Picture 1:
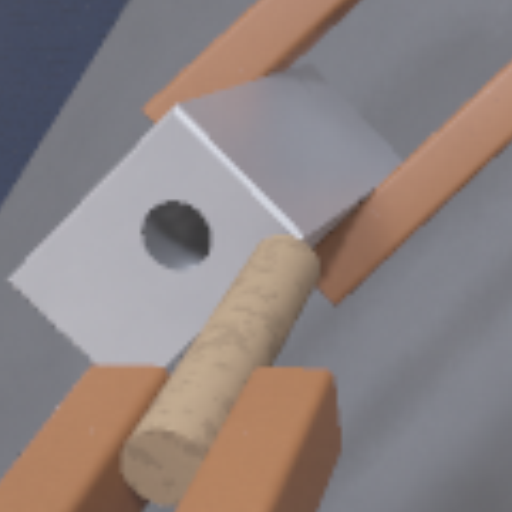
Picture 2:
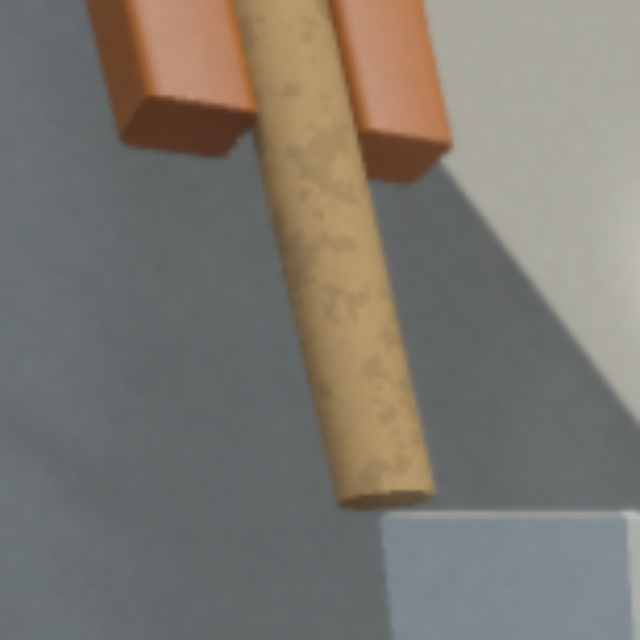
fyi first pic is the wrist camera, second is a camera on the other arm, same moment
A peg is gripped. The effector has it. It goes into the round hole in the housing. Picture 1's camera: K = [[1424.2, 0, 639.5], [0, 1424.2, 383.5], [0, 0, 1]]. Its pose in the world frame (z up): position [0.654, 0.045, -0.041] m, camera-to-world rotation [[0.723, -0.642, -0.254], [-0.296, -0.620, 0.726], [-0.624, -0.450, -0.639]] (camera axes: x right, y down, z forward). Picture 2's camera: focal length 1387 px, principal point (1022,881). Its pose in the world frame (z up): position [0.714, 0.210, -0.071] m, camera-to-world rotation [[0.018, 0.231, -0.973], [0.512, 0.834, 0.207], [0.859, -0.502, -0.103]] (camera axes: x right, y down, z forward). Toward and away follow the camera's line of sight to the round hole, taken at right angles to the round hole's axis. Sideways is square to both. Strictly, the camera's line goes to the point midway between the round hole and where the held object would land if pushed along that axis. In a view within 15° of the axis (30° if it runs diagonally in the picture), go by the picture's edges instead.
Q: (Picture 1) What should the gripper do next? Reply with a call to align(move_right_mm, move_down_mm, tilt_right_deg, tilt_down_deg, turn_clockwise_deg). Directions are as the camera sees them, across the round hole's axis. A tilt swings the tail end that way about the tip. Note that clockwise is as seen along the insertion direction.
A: align(-12.6, -3.1, -3, -11, 0)
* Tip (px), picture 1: (286,266)
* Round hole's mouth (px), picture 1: (176,236)
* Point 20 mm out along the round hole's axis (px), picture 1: (101,277)
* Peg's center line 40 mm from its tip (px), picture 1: (177,448)
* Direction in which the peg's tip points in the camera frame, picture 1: [0.02, -0.47, 0.88]
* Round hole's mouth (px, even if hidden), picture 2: (546,513)
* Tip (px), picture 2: (387,500)
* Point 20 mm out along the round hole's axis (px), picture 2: (527,270)
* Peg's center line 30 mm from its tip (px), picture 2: (301,120)
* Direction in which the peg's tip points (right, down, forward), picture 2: [0.16, 0.98, 0.14]
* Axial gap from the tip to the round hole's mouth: 0.0009 m
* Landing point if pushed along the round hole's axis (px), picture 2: (388,511)
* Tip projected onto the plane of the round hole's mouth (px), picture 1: (288,264)
